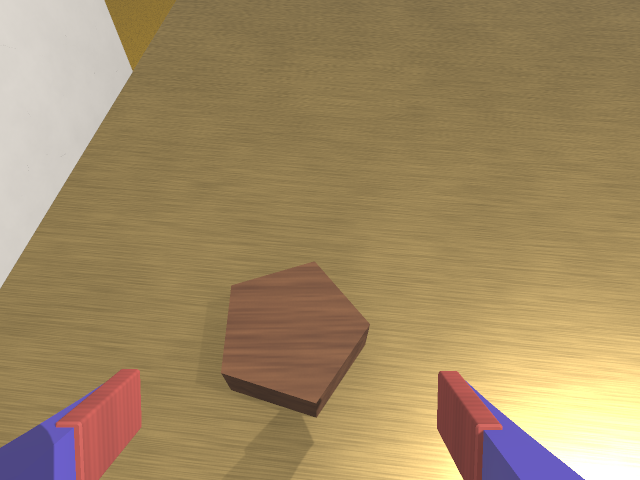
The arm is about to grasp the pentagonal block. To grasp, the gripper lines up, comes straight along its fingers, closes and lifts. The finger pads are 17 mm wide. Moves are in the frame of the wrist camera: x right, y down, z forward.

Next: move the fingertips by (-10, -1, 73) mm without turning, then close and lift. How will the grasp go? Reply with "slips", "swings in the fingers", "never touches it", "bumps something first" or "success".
success

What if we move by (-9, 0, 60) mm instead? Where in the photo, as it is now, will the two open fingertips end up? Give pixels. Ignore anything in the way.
(177, 349) and (381, 350)

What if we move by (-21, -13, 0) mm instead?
(75, 357) and (371, 359)

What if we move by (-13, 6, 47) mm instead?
(157, 371) and (376, 372)
